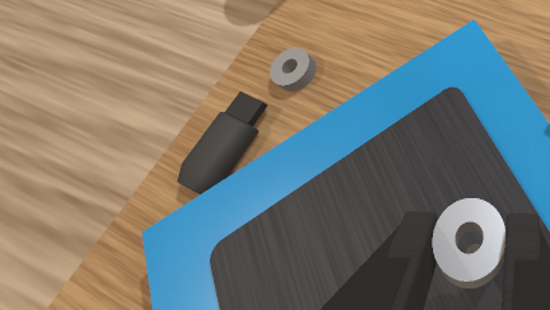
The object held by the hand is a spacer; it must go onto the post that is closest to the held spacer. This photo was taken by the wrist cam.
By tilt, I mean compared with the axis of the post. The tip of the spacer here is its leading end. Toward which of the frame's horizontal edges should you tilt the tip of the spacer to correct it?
Toward the top edge
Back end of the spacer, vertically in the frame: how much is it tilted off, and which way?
9°, up
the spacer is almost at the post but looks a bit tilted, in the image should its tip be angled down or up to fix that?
its tip should be angled up.
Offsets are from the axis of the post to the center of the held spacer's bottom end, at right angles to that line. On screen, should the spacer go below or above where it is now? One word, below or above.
below
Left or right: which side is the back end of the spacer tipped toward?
Right
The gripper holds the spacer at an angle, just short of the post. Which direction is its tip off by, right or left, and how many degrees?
Left, 6 degrees
